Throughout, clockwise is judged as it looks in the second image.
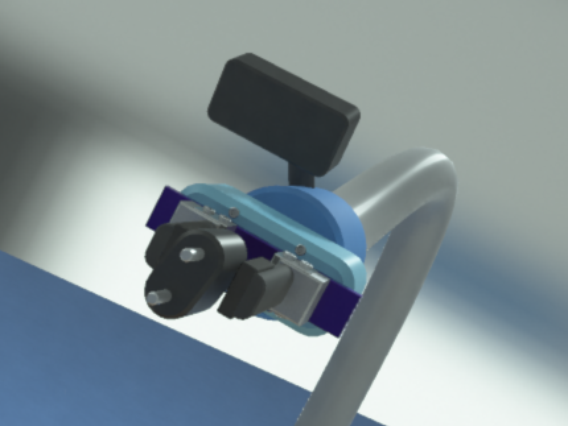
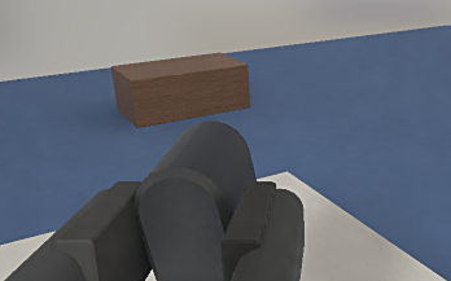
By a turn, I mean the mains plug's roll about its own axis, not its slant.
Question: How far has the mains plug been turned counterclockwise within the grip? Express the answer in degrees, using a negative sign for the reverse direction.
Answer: 10

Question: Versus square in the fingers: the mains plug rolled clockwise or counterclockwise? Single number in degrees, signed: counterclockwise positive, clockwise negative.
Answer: 10
